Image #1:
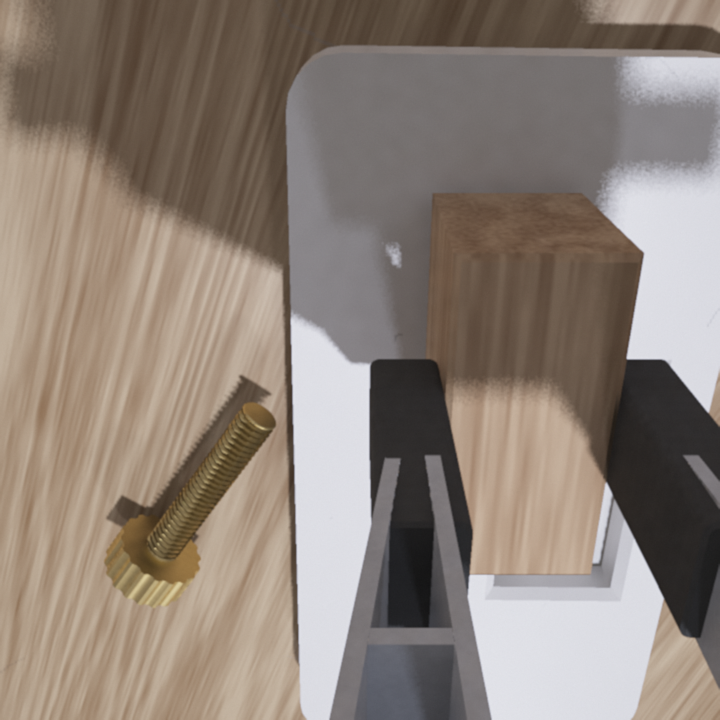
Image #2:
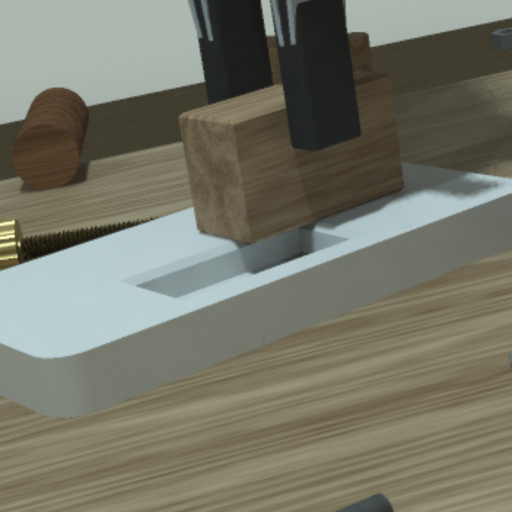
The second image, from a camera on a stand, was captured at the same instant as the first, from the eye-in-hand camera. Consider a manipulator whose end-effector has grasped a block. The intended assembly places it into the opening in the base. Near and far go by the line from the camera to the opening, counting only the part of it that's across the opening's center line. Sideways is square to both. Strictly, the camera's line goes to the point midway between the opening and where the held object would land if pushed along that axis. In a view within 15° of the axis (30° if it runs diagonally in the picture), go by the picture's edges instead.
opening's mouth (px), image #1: (570, 489)
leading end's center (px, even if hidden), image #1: (493, 337)
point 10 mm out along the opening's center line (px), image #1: (583, 520)
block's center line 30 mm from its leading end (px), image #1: (525, 421)
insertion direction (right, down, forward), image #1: [0.00, -0.44, 0.90]
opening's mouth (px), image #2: (244, 256)
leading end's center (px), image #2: (302, 211)
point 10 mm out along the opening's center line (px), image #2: (238, 219)
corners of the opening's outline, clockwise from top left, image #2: (129, 279), (297, 220), (358, 233), (185, 296)
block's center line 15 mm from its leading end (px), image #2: (294, 159)
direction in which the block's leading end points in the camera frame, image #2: [0.15, 0.95, 0.28]
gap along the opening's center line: 0.2 mm
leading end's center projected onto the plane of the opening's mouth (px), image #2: (302, 212)
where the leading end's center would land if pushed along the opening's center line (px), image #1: (493, 337)

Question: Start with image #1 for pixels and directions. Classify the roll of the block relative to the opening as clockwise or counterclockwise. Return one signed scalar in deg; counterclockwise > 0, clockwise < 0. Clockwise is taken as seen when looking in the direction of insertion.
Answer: 1

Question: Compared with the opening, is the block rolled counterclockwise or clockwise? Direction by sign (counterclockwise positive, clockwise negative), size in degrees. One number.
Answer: 1

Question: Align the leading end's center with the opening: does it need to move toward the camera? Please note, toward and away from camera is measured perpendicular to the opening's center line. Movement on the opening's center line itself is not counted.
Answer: no

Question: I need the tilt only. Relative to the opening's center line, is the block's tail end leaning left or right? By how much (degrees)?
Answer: 0 deg
